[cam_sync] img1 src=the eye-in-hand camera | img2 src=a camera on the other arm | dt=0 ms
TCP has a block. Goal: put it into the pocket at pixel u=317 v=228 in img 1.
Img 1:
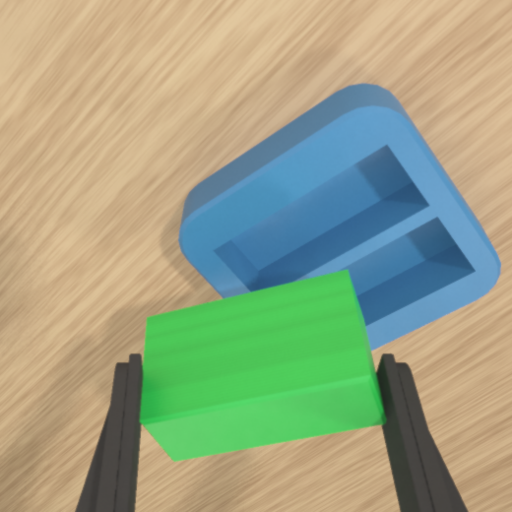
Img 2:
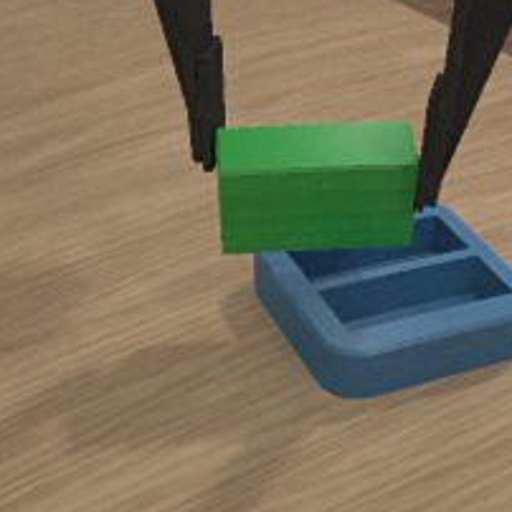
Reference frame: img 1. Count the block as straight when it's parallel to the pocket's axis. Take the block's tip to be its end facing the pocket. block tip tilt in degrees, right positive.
-2

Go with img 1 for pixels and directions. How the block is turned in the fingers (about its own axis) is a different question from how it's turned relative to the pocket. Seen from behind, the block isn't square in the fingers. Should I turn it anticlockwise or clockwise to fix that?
clockwise

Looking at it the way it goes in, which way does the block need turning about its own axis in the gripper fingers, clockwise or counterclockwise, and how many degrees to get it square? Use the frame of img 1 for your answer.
20° clockwise
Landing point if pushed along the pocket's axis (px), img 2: (312, 269)
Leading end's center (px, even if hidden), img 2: (313, 227)
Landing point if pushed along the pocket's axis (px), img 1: (255, 280)

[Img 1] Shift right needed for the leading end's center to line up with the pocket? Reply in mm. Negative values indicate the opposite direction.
15
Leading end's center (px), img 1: (255, 315)
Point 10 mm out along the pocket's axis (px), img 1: (321, 254)
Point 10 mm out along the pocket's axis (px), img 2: (379, 214)

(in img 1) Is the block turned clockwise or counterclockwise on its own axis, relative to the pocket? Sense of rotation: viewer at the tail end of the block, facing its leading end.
Clockwise
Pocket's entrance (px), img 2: (377, 246)

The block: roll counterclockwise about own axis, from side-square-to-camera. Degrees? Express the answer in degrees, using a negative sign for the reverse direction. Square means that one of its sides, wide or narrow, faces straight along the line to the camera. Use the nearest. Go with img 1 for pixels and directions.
15

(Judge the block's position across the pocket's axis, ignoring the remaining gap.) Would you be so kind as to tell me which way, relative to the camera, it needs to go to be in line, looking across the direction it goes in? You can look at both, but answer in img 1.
Toward the camera

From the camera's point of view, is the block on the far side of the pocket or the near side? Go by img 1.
The far side
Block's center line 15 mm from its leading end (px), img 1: (259, 374)
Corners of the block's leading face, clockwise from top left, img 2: (222, 211), (396, 202), (406, 246), (225, 255)

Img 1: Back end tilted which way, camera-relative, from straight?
Away from the camera.

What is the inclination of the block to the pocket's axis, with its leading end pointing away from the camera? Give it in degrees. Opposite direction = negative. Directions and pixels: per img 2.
12
